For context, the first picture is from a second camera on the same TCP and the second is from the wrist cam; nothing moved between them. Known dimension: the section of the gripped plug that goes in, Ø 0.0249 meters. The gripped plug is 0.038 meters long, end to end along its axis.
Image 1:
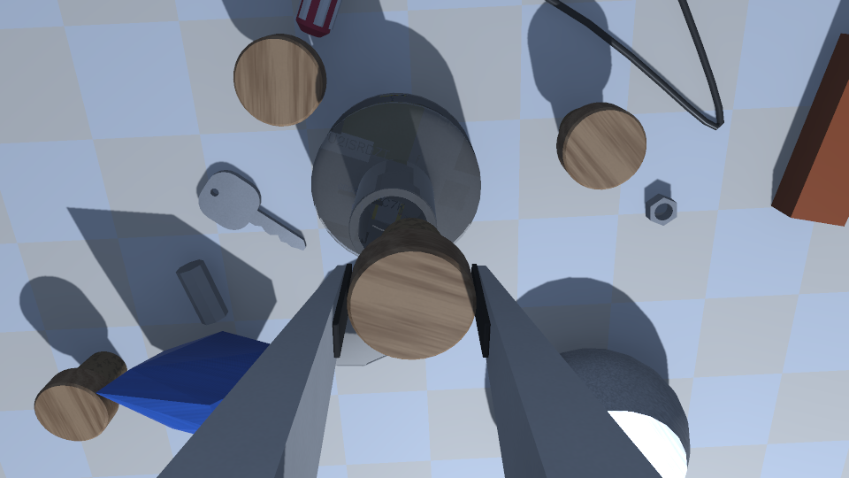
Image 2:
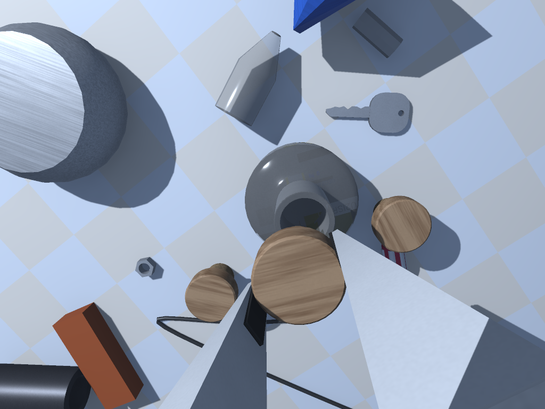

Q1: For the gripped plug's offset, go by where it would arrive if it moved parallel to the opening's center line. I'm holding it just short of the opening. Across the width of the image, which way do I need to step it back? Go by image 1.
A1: To the left.
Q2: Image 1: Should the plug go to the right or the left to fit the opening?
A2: It should go to the left.
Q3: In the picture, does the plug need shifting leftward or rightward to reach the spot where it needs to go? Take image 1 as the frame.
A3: It needs shifting leftward.
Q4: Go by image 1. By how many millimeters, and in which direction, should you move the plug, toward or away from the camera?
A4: 3.2 mm away from the camera
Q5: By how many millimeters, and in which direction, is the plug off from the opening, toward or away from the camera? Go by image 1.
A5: 3.2 mm toward the camera
